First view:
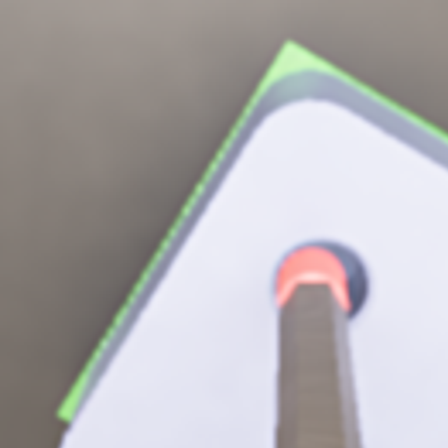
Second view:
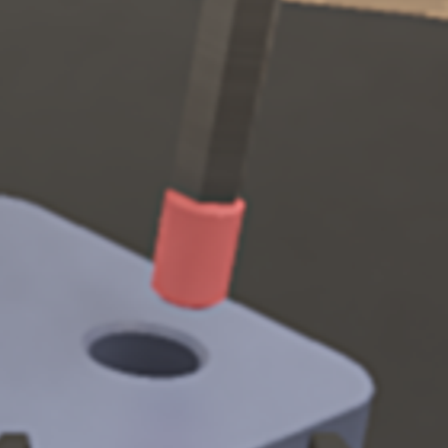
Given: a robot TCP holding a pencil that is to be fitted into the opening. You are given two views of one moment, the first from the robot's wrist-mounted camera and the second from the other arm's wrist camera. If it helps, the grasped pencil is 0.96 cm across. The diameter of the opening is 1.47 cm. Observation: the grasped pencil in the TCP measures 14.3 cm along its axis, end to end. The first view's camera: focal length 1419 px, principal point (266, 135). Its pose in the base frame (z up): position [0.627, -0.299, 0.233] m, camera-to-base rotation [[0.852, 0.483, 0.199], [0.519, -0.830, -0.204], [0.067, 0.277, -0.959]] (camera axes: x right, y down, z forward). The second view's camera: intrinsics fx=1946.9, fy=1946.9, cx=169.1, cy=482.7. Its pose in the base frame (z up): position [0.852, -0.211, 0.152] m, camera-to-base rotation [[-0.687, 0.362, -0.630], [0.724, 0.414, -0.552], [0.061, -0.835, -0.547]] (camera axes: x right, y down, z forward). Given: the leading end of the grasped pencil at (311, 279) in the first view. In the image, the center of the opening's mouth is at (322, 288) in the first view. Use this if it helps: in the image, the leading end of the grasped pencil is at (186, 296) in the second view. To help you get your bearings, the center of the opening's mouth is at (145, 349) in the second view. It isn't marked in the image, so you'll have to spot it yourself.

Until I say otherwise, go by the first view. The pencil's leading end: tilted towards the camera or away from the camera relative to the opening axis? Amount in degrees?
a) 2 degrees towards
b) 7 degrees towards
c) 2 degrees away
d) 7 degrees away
c
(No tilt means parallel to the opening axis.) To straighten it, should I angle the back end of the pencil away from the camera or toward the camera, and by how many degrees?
Away from the camera, 2 degrees
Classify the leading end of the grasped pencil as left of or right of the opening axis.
Left
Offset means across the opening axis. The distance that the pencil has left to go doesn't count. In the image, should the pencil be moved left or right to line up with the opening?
Right
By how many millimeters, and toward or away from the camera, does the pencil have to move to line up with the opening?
4.2 mm away from the camera.
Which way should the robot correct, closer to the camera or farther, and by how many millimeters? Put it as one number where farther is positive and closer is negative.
+4.2 mm
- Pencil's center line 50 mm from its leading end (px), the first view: (316, 405)
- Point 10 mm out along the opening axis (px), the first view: (324, 310)
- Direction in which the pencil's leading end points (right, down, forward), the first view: [0.02, -0.19, 0.98]
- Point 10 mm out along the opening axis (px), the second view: (154, 278)
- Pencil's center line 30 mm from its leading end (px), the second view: (229, 70)
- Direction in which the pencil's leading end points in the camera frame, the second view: [-0.17, 0.86, 0.49]
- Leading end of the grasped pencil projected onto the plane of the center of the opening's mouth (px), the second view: (179, 349)
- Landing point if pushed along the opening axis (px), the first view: (310, 263)
